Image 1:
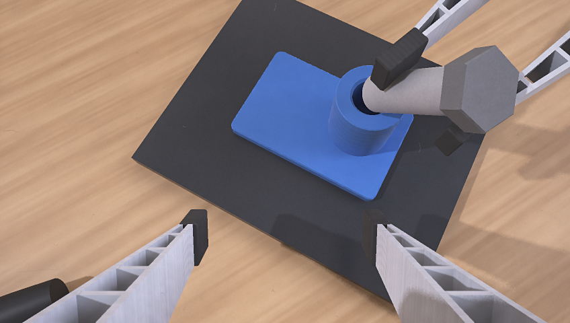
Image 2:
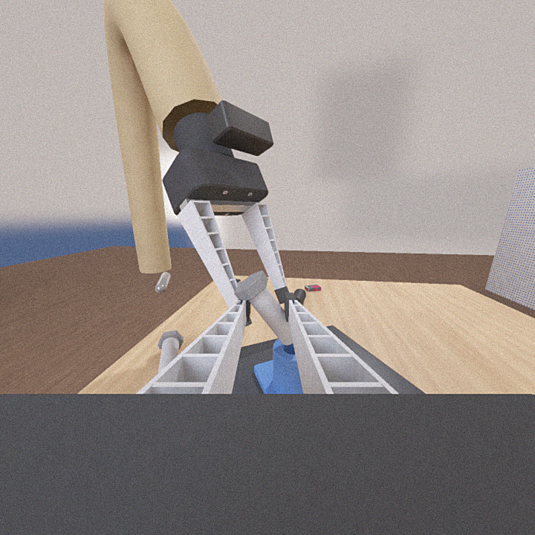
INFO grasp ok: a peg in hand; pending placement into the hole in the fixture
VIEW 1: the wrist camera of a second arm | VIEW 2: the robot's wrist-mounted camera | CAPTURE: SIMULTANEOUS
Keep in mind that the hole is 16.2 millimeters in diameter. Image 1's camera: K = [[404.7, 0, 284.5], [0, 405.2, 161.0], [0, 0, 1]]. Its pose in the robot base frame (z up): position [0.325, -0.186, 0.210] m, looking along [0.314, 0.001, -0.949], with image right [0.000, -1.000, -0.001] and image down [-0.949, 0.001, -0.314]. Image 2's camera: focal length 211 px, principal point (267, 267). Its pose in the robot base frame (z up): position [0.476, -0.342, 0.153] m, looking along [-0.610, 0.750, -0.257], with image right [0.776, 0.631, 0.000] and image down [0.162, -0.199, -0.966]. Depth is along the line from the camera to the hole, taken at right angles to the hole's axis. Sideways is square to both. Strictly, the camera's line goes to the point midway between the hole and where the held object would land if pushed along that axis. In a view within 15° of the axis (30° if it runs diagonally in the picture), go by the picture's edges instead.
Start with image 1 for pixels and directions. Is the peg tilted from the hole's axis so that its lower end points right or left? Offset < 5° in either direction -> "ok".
left
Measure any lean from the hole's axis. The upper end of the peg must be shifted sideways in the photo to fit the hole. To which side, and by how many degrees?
Left, 31.9°
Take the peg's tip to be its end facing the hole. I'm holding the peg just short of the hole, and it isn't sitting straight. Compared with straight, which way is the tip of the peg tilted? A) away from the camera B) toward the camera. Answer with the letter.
A
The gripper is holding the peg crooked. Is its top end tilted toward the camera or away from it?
toward
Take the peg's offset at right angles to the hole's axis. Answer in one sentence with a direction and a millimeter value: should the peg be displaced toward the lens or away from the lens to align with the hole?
It should be displaced 1 mm away from the lens.
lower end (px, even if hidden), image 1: (375, 92)
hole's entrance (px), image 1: (371, 96)
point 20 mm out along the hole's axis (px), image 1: (382, 71)
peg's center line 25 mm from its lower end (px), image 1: (417, 91)
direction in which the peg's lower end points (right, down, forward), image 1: [-0.39, -0.14, 0.91]
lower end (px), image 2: (292, 338)
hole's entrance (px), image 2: (293, 346)
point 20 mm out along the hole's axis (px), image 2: (294, 322)
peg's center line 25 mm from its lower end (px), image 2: (273, 314)
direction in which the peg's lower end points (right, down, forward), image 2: [0.57, 0.78, 0.24]
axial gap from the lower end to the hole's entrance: 7 mm
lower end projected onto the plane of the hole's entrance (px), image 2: (291, 346)
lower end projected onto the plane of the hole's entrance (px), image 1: (372, 100)
